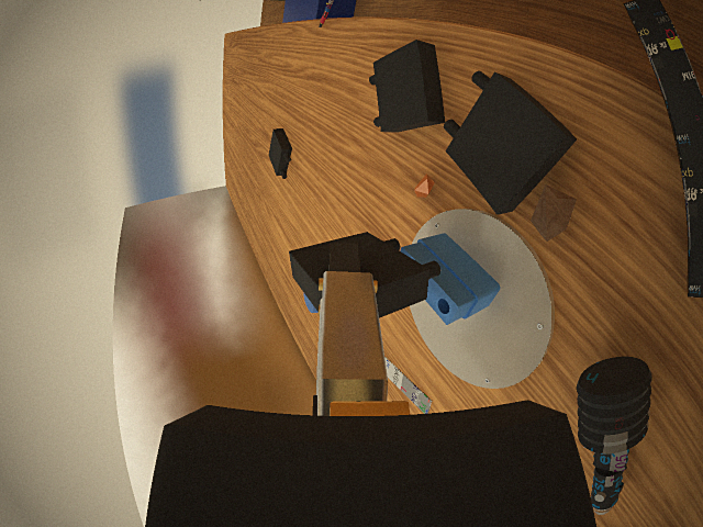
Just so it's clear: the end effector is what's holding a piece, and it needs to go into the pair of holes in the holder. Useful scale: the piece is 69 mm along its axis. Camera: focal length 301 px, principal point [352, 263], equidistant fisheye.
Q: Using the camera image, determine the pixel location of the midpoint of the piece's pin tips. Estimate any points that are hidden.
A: [415, 255]

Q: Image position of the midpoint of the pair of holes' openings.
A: [424, 284]

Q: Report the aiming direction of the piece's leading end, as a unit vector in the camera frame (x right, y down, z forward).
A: [0.88, -0.25, 0.40]

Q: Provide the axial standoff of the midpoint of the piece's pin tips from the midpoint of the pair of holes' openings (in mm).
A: 2.1 mm

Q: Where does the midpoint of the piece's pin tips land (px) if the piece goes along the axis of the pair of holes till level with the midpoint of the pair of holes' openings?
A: [417, 254]

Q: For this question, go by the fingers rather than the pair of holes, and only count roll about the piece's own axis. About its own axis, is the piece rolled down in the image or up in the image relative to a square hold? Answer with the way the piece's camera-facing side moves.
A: Up

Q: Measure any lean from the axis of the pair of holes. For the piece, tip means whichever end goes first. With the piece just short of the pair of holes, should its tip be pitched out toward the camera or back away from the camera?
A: Back away from the camera

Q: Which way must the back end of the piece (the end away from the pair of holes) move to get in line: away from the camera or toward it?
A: Toward it

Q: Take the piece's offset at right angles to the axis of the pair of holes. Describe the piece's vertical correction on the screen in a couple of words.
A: Move it down

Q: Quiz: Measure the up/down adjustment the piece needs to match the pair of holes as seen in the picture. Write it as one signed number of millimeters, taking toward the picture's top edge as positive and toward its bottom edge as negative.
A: -18.7 mm

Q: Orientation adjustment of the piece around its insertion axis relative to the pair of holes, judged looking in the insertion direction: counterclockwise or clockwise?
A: clockwise

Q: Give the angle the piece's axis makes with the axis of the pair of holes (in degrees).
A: 4 deg
